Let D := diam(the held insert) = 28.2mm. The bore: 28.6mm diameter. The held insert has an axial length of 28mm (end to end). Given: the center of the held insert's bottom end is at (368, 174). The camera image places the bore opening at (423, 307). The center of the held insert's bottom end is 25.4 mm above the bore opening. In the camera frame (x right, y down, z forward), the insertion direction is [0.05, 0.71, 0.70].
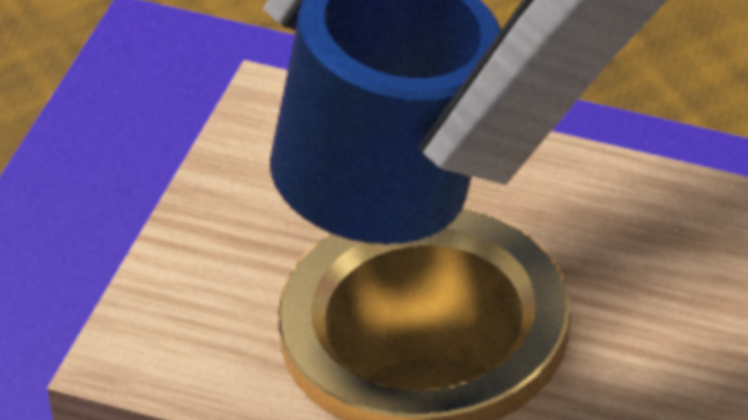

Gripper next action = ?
Swing the held insert's rear end 13° left, pivoting on its leading end. Shift the held insert 6.3 mm right and 2.2 mm toward the camera. Then push it straight in.
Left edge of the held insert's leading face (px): (269, 165)
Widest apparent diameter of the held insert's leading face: 201 px
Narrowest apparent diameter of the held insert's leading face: 133 px
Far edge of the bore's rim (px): (417, 236)
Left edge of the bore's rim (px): (324, 314)
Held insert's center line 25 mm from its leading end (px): (399, 39)
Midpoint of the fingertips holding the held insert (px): (384, 96)
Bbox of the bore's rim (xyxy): [324, 236, 522, 380]
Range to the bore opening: 54.3 cm
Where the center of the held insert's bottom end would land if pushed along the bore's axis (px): (378, 299)
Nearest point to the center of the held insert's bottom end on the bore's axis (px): (414, 182)
